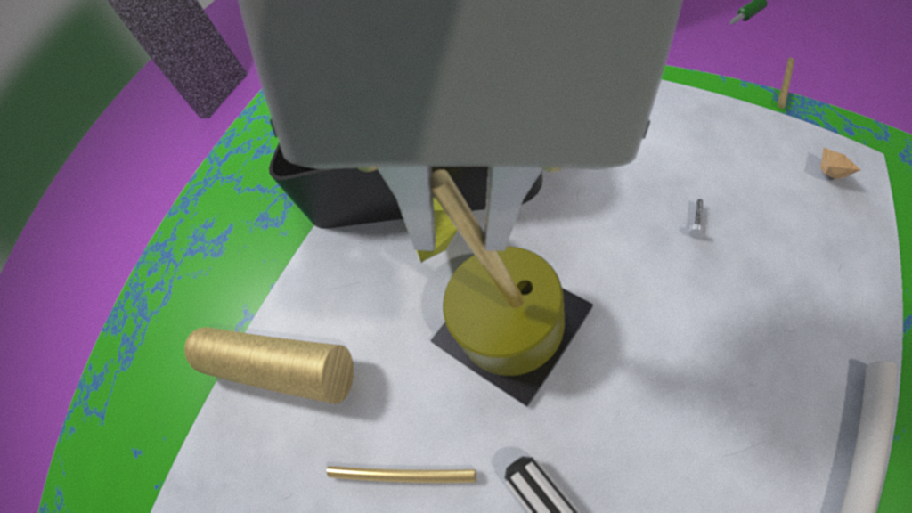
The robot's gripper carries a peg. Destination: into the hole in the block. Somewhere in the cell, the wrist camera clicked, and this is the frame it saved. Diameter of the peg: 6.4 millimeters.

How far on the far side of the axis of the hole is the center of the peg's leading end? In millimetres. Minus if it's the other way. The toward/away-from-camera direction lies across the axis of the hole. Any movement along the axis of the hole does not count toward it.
-8.4
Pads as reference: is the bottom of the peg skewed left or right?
right
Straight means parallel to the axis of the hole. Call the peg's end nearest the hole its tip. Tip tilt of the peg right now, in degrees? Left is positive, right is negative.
-8°
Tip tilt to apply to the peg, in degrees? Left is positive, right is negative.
+8°
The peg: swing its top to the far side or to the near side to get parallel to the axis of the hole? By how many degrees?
near side, 4°
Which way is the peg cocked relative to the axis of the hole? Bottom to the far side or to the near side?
near side
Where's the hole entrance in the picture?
x=524, y=287
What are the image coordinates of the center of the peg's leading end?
x=516, y=301
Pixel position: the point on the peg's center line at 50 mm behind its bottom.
x=471, y=230
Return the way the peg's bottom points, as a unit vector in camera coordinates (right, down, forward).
[0.39, 0.51, 0.77]
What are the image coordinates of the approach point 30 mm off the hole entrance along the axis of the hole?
x=515, y=251
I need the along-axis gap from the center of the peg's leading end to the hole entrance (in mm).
7.1 mm
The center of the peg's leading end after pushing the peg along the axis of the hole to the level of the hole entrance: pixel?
x=518, y=308
